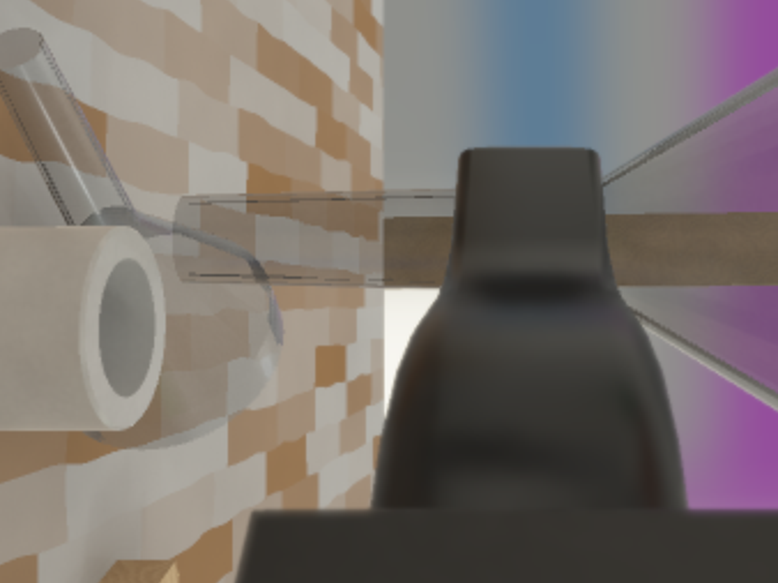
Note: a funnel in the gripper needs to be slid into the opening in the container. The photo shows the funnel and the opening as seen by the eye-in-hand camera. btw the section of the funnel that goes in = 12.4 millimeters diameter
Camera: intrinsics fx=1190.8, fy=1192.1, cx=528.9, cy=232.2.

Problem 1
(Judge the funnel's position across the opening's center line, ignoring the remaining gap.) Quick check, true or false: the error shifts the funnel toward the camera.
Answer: False
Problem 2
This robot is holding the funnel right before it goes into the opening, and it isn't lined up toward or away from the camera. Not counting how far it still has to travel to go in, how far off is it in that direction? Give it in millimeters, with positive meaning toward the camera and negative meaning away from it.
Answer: -13 mm
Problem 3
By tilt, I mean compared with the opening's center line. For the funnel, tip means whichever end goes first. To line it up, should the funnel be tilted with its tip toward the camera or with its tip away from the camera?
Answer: Tilt it 4° with its tip away from the camera.
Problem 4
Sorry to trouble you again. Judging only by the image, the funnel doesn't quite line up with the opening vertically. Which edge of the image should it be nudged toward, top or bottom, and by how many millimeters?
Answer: Bottom, 9 mm
